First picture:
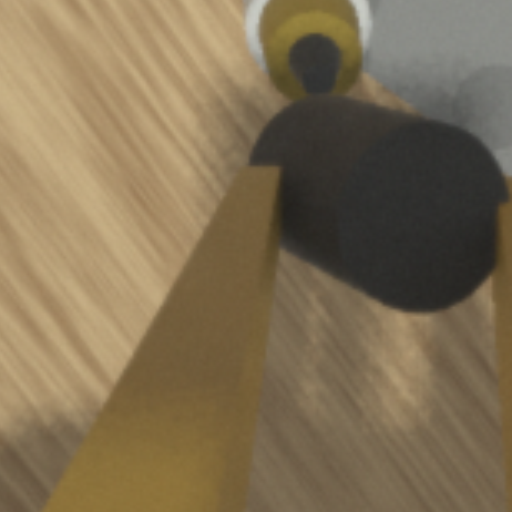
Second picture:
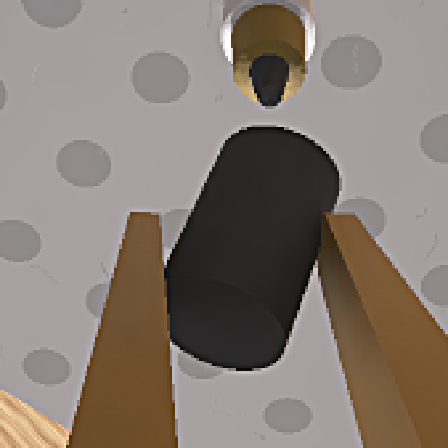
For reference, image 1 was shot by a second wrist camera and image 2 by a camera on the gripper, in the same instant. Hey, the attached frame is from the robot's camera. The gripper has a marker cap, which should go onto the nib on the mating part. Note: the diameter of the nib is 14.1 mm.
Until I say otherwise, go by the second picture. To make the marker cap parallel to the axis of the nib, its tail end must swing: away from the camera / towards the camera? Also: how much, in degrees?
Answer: towards, 12°

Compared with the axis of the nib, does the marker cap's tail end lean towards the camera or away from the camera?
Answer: away

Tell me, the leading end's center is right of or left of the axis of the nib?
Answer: right

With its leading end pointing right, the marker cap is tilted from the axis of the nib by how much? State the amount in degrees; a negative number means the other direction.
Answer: 17

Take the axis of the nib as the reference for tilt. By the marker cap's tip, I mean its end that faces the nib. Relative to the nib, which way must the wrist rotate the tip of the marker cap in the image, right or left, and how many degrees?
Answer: Left, 17 degrees

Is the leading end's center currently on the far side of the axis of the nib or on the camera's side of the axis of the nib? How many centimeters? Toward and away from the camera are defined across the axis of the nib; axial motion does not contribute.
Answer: camera's side, 0.19 cm

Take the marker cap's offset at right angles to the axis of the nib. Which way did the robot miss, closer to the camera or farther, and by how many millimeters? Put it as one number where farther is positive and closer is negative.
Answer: -1.9 mm
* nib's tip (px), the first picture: (318, 81)
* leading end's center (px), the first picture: (323, 176)
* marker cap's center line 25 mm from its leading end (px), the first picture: (411, 211)
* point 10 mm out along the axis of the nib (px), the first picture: (323, 108)
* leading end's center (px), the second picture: (279, 171)
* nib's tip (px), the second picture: (269, 96)
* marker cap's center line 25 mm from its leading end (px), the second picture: (225, 303)
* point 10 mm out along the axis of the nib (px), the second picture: (270, 126)
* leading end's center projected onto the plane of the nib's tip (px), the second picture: (276, 86)
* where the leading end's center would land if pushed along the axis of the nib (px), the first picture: (310, 96)
